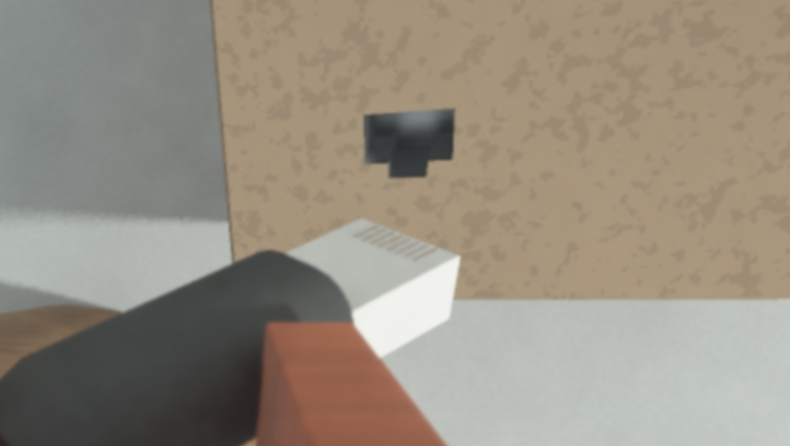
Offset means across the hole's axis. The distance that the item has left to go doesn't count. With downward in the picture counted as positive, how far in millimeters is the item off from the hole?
+0.6 mm
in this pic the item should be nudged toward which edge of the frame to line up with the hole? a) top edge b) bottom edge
a
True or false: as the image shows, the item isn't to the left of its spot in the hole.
True
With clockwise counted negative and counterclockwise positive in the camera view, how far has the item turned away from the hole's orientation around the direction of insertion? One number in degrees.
-8°
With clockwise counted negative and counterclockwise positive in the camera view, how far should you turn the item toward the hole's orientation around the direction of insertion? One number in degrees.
+8°
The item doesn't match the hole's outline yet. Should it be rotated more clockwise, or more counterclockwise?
It should be rotated more counterclockwise.
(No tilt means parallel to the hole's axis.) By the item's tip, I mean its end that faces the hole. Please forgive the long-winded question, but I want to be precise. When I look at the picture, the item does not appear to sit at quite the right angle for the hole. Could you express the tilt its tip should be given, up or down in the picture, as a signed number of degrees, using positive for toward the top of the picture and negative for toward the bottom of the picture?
-6°
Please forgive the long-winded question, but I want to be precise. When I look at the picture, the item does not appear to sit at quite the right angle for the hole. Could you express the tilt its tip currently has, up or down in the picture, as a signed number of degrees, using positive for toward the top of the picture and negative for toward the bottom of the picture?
+6°
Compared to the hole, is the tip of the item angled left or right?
Right.
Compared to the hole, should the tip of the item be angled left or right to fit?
Left.
